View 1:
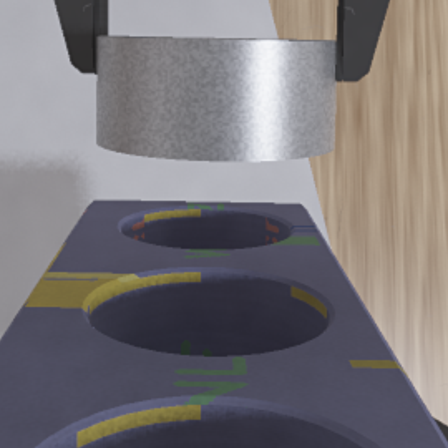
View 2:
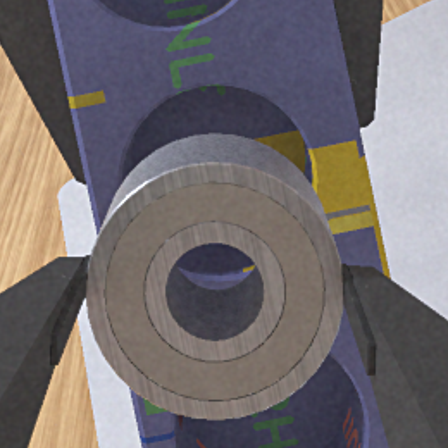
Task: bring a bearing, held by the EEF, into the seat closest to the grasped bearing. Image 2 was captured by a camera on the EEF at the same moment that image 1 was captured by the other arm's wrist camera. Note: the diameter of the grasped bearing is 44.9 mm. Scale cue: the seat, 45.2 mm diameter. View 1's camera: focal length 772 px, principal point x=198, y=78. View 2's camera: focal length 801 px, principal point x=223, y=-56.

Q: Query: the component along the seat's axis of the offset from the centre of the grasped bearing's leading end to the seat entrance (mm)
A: 30 mm

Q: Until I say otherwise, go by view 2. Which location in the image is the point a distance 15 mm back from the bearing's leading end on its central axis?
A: x=215, y=279

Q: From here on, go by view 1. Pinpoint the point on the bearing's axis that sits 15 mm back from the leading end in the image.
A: x=216, y=64

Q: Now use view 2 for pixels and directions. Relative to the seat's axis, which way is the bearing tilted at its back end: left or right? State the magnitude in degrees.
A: 0.0 degrees

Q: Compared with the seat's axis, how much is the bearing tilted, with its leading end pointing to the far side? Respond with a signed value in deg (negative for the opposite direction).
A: -0.3

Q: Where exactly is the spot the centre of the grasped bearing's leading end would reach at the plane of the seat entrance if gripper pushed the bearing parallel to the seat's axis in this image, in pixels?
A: x=217, y=197

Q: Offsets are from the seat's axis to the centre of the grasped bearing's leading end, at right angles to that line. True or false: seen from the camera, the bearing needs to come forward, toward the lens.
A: True

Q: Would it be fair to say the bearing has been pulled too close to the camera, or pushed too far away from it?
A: pushed

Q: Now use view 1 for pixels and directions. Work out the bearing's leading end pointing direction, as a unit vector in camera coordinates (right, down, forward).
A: [-0.02, 1.00, 0.05]

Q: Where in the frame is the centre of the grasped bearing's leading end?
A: x=214, y=142

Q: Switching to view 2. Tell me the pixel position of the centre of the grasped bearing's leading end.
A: x=216, y=246

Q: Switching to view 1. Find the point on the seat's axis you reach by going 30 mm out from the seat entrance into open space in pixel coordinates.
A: x=211, y=145

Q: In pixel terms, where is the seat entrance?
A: x=208, y=304

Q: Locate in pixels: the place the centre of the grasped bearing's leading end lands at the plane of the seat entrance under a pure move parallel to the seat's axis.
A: x=211, y=298

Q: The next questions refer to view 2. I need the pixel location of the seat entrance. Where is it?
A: x=217, y=181
